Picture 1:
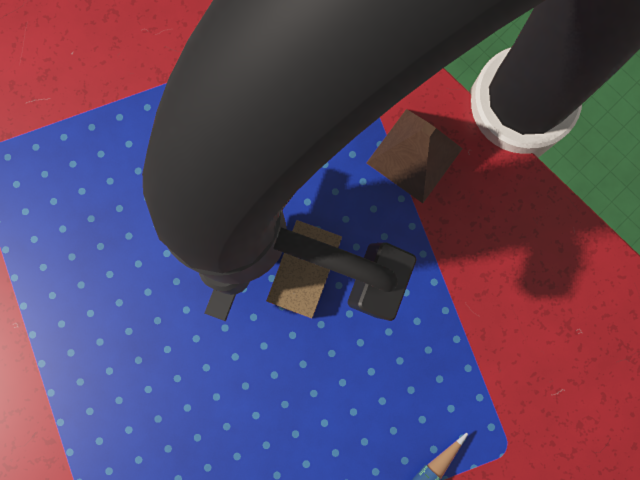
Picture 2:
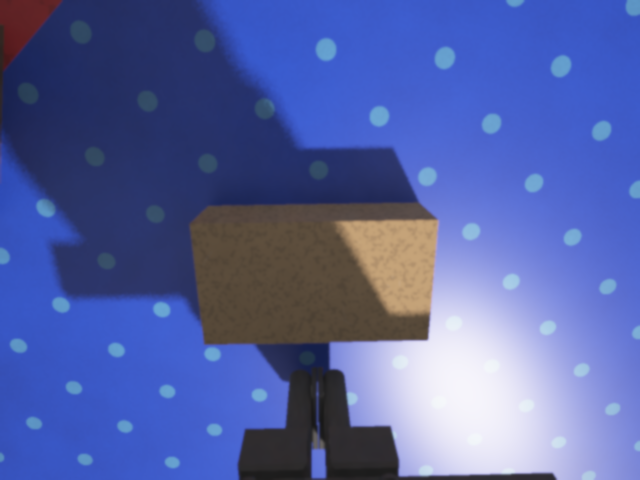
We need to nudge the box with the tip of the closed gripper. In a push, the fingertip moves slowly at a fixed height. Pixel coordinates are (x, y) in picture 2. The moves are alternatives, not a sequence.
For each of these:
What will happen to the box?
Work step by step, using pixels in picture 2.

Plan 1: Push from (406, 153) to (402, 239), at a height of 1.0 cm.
Center of mass: (315, 271)
Looking along the push, its line passes 2.8 cm left of the center of mass.
Pushing on the left turns it clockwise.
Answer: It slides, and turns clockwise by about 25° (seen from above).

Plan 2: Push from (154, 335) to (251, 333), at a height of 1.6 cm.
Center of mass: (315, 271)
Looking along the push, its line passes 1.9 cm right of the center of mass.
Pushing on the right turns it counterclockwise.
Answer: It slides, and turns counterclockwise by about 10° (seen from above).
